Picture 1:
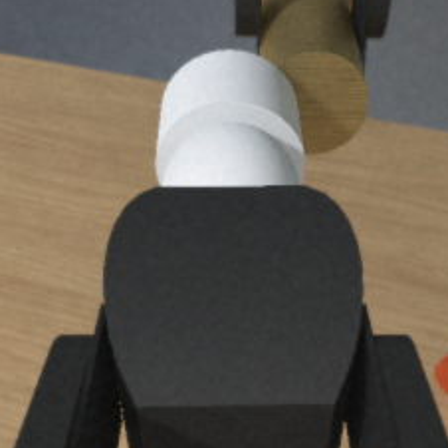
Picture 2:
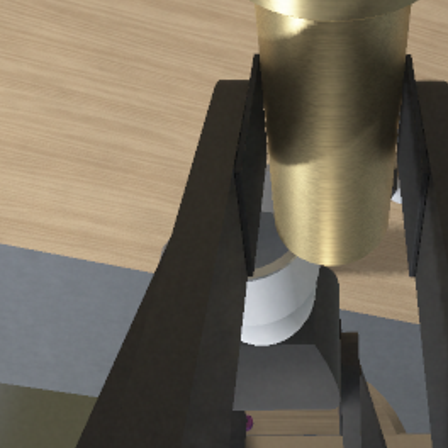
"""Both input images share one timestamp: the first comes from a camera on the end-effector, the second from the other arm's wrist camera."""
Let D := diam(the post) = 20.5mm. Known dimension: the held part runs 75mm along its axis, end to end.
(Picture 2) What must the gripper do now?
Tilt the held part's back end 3° left and 3° towards the camera, pivoting on its leading end. Shift the held part 0.0153 m right and 0.0027 m towards the camera. Then push it straight on.

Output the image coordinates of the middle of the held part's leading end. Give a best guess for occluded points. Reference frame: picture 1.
(229, 114)

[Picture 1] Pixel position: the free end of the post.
(313, 105)

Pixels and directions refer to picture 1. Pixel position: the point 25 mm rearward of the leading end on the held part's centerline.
(231, 195)

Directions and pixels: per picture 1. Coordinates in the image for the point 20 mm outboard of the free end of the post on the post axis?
(320, 160)

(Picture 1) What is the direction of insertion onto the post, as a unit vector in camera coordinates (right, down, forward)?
[0.01, -0.67, 0.75]

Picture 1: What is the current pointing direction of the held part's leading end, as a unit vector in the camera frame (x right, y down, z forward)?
[-0.03, -0.71, 0.71]

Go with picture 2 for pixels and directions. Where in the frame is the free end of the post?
(331, 214)

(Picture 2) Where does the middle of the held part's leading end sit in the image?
(246, 217)

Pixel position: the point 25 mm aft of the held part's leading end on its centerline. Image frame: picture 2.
(262, 281)

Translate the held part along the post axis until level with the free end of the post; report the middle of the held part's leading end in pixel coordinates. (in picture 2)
(245, 209)

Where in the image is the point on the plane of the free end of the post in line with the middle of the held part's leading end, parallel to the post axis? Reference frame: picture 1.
(230, 108)

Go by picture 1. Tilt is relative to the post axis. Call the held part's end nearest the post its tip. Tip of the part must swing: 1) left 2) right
2
